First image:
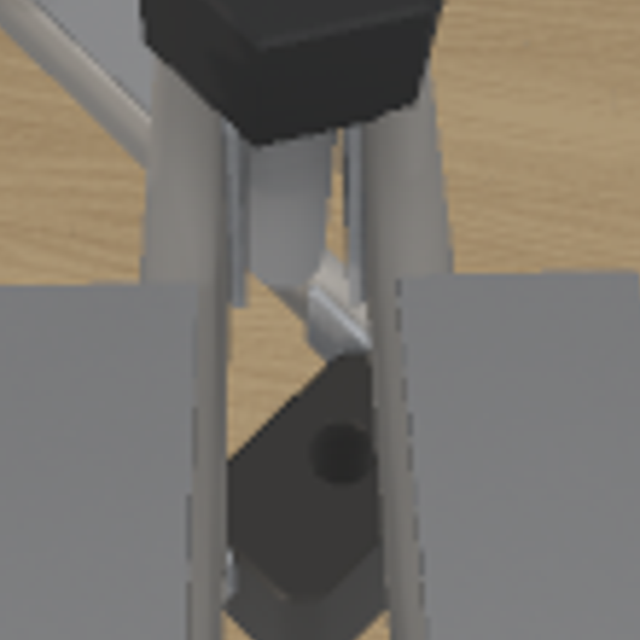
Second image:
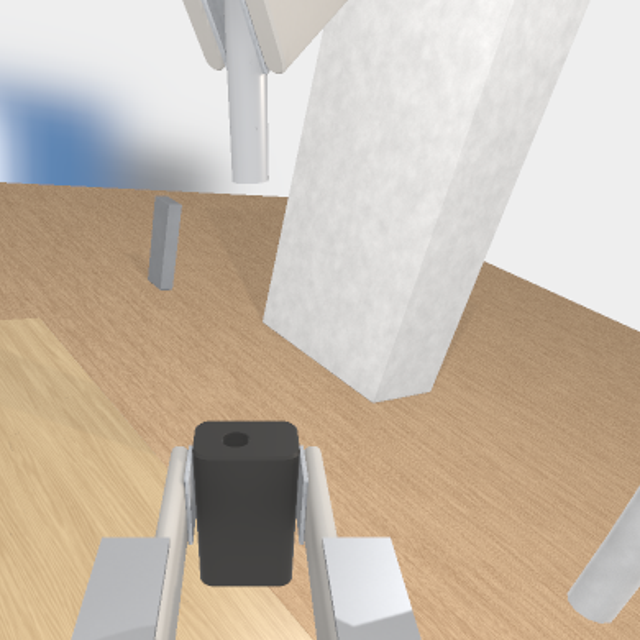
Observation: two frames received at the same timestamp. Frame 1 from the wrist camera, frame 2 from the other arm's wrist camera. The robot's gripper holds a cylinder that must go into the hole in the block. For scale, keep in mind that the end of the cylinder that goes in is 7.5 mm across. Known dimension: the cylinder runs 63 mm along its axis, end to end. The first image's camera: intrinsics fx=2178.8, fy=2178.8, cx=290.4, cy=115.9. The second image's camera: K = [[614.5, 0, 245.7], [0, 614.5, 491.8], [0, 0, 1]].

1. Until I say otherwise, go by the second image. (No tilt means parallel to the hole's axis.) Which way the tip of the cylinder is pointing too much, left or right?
It points too much to the right.

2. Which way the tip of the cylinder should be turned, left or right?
It should be turned to the left.

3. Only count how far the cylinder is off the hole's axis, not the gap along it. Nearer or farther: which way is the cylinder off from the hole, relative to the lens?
Nearer

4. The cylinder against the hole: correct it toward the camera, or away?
away

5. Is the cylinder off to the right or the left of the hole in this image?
The right

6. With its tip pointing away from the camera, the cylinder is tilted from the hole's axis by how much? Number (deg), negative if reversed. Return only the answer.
-1

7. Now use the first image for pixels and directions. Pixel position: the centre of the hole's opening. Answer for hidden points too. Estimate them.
(342, 452)

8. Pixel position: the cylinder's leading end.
(283, 250)

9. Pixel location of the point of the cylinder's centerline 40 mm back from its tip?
(295, 53)

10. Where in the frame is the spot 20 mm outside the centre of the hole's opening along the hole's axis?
(344, 403)

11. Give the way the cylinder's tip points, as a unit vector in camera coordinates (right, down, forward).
[-0.03, 0.43, 0.90]

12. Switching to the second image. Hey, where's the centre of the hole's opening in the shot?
(235, 439)

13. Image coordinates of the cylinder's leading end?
(250, 180)

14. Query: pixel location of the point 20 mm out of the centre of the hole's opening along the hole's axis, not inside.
(234, 373)

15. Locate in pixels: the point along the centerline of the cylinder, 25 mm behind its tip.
(245, 29)

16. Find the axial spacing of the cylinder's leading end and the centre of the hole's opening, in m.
0.0660 m

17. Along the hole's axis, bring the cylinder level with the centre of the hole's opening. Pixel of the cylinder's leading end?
(249, 448)

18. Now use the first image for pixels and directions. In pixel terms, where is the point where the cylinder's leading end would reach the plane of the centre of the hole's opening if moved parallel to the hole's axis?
(291, 446)
